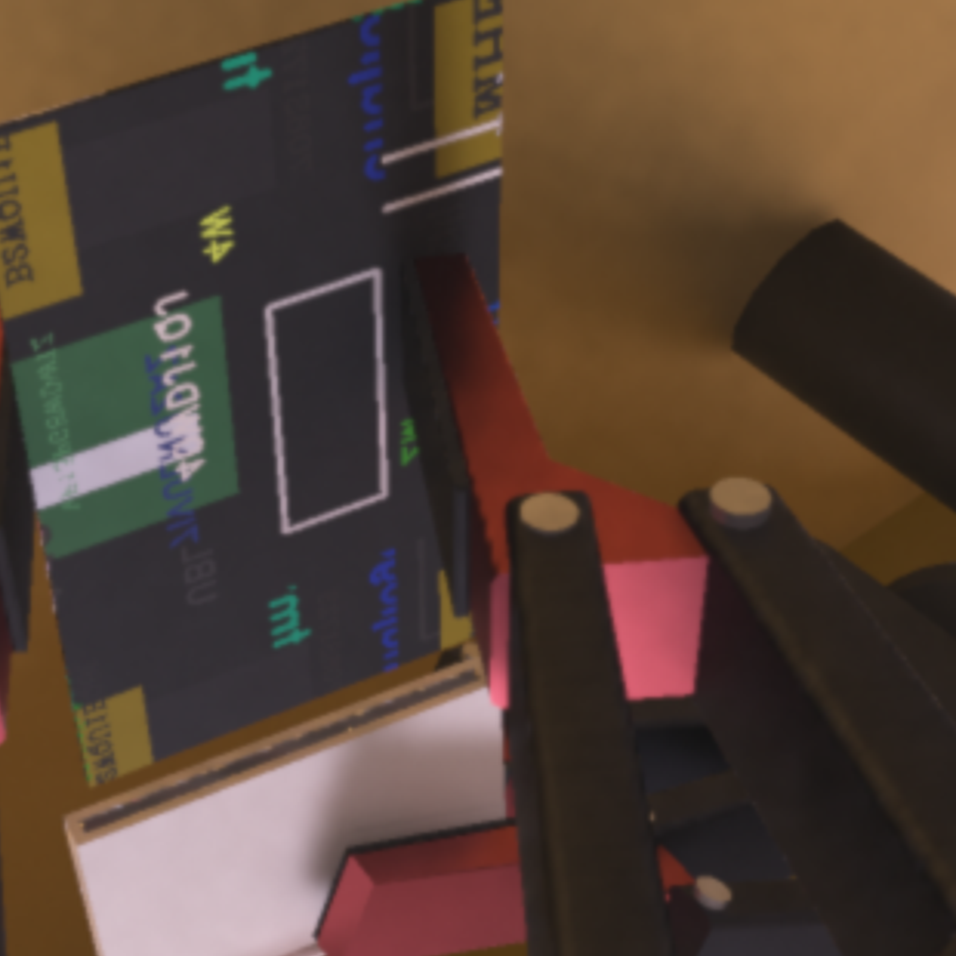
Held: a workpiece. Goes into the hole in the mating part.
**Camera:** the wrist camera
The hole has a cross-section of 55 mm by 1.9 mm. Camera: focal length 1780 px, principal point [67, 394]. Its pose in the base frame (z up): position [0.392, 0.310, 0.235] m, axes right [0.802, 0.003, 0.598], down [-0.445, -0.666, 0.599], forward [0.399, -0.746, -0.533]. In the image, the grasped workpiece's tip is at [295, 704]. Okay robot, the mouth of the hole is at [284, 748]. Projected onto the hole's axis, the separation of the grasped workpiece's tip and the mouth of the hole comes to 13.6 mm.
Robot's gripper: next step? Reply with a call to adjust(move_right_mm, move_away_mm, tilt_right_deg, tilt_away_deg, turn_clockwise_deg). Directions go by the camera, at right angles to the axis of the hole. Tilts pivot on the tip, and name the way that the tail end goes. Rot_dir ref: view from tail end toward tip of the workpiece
adjust(-2.1, 6.1, -2, 2, 2)
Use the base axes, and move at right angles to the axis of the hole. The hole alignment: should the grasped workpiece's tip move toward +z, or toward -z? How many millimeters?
-z, 6.0 mm
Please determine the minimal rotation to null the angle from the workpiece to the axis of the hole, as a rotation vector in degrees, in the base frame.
[-3, 0, 1]
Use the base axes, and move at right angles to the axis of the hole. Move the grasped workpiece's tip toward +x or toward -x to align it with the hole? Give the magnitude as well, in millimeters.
+x, 1.9 mm
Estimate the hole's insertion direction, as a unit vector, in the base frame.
[0.00, -0.96, 0.28]
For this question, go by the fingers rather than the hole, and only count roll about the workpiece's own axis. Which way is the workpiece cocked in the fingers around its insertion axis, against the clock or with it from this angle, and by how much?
Against the clock, 23°
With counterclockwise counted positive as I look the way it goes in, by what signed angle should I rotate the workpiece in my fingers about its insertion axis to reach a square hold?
-23°
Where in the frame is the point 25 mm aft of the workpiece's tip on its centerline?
[283, 549]
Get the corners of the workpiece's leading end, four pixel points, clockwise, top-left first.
[97, 779], [480, 629], [484, 634], [100, 784]
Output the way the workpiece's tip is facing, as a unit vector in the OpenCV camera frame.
[0.13, 0.80, 0.59]
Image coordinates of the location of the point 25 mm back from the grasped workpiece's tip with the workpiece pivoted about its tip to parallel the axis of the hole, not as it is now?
[274, 546]
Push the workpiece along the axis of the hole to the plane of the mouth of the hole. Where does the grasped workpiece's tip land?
[306, 782]
